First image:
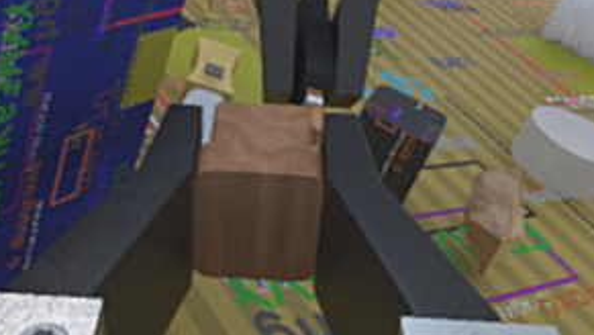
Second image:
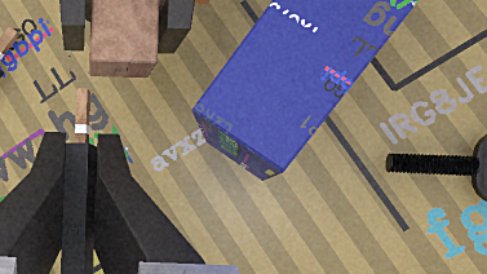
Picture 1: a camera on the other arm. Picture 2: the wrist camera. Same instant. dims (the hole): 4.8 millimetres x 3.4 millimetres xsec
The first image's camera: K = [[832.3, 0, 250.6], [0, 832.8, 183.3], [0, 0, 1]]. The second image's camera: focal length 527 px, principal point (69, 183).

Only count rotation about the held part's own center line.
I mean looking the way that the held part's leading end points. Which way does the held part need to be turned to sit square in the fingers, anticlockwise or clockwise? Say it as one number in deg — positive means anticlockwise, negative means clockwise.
-13
